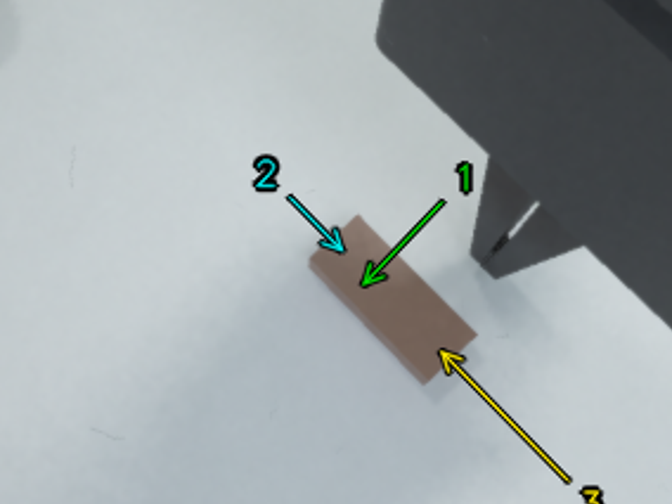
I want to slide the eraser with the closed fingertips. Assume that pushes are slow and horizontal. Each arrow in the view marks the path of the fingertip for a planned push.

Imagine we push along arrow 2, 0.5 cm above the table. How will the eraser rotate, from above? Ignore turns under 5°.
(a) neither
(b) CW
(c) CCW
a
